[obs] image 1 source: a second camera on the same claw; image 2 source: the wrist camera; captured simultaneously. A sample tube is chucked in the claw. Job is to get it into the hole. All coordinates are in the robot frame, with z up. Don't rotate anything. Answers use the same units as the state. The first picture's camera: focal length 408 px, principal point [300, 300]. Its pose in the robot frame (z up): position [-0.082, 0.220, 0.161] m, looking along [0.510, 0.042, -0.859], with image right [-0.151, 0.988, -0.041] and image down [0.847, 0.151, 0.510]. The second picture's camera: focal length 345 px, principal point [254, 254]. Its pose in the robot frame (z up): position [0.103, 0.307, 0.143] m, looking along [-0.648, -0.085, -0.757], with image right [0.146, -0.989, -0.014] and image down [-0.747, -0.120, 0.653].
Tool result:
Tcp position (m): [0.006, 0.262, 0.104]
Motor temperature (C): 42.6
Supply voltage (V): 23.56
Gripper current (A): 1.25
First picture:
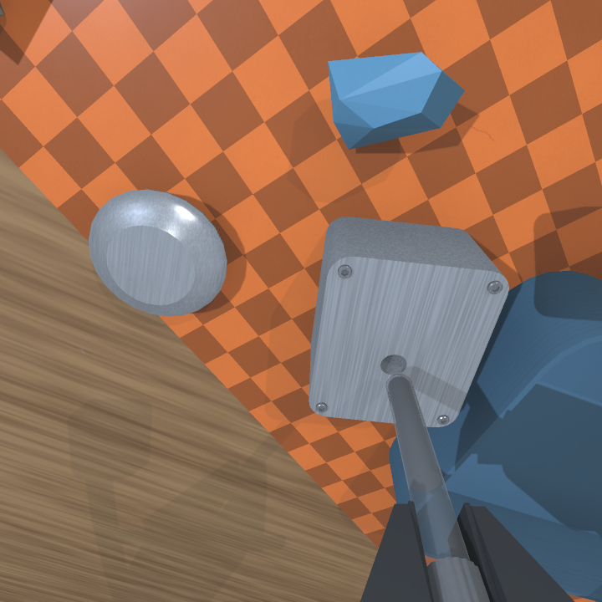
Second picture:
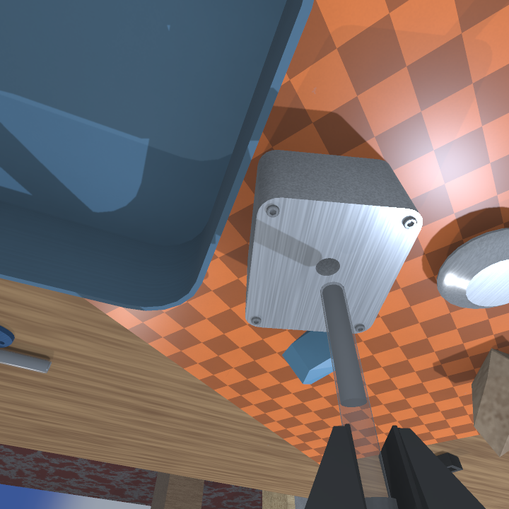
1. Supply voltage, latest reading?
23.56 V
